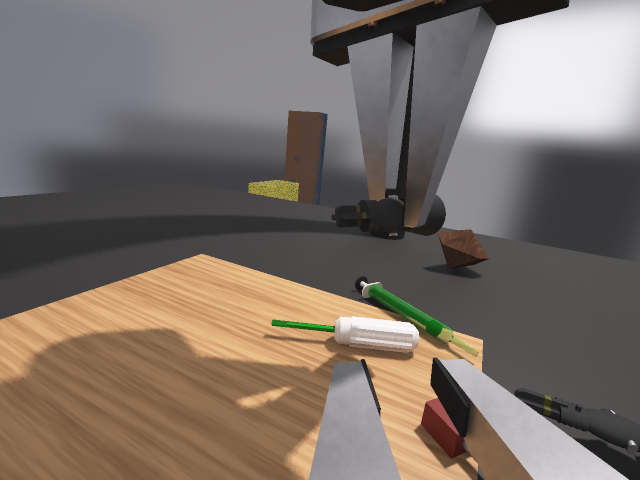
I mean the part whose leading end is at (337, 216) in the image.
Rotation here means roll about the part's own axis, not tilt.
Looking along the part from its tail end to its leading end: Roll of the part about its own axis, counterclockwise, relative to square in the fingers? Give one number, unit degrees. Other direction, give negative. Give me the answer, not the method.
-11

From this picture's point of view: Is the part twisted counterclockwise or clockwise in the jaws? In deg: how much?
Counterclockwise, 11°
